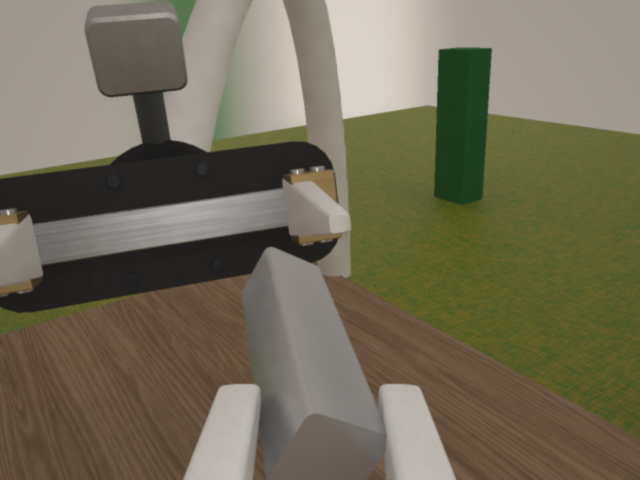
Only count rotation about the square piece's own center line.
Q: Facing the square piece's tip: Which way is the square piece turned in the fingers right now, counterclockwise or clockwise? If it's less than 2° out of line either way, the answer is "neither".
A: counterclockwise

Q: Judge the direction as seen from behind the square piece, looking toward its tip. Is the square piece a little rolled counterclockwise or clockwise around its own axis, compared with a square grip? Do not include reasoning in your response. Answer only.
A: clockwise

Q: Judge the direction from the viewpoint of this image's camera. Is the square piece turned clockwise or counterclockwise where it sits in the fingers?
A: clockwise
